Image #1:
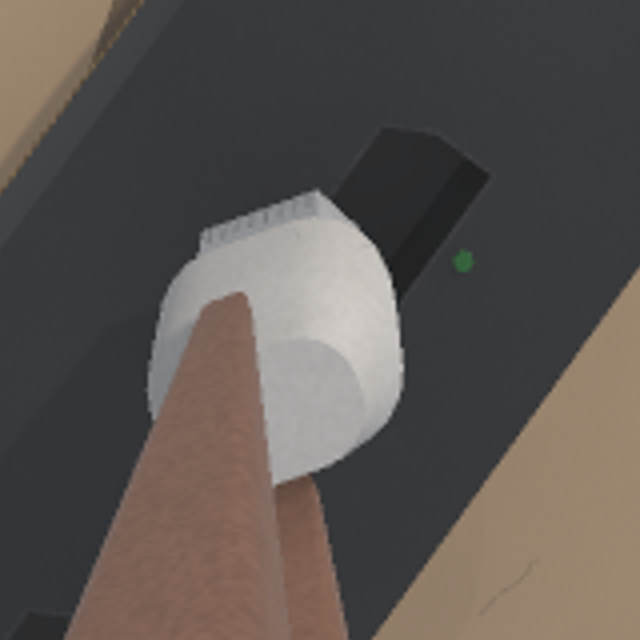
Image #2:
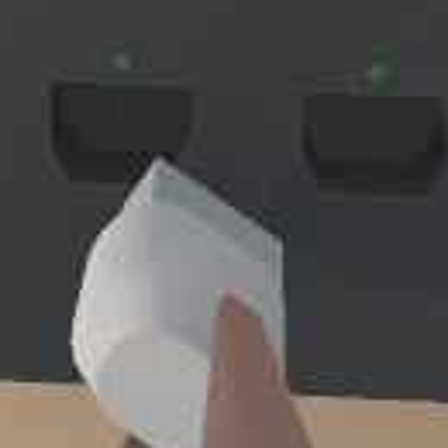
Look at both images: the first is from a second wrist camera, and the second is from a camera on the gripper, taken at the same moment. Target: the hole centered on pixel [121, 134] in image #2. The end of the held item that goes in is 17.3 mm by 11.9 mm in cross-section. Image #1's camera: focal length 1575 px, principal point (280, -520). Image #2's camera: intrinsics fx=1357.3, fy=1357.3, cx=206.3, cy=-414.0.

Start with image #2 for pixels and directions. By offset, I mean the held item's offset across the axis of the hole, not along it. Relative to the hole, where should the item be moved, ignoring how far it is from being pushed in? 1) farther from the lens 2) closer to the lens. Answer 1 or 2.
2
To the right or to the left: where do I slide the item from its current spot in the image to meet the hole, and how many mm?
To the left, 10.3 mm
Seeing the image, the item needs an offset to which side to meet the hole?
The left
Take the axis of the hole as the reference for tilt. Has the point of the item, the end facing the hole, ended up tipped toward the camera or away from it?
Toward the camera
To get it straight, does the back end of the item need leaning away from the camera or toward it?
Toward the camera
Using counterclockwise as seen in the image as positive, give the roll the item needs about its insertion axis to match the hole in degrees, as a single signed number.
33
